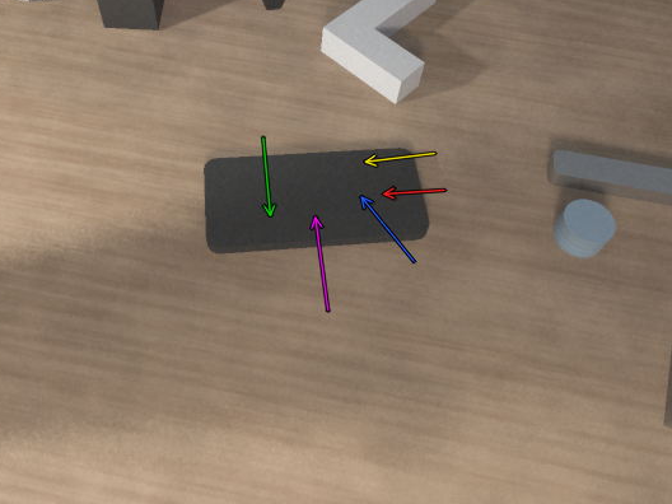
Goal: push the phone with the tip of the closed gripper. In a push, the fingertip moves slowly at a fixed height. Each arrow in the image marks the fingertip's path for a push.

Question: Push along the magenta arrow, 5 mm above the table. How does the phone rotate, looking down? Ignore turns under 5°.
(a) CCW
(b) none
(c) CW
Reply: b
